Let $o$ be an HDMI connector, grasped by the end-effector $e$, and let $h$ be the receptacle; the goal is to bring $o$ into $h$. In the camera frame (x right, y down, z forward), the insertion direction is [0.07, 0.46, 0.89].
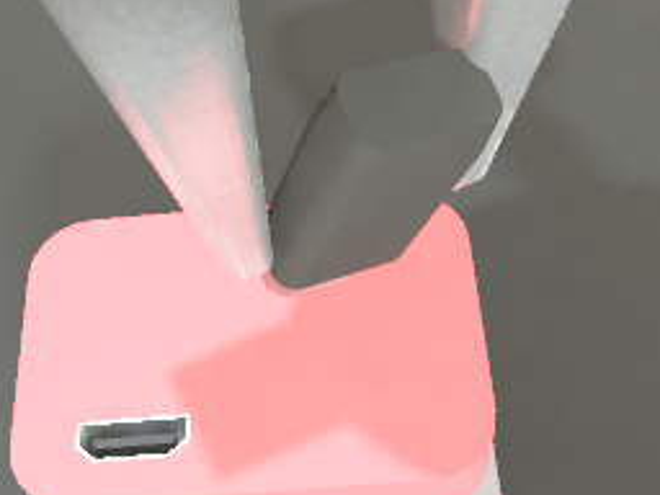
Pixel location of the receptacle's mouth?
[132, 438]

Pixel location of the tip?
[311, 274]

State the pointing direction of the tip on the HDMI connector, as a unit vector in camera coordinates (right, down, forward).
[-0.27, 0.32, 0.91]

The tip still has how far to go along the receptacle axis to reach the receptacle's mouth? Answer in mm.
8 mm

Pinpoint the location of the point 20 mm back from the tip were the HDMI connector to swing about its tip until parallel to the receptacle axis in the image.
[298, 177]

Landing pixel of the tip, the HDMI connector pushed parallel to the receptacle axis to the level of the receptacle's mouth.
[316, 307]

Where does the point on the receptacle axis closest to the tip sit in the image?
[116, 411]

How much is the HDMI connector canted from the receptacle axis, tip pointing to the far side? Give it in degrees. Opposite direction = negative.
14

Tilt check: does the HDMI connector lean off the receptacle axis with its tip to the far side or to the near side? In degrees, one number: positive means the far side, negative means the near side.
14

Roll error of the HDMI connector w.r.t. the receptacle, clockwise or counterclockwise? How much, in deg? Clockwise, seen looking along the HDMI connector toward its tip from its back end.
22° counterclockwise

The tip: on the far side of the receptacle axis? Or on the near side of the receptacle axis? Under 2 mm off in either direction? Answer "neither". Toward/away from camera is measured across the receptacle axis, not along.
far side

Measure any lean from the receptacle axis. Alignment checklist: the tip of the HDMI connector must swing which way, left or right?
right
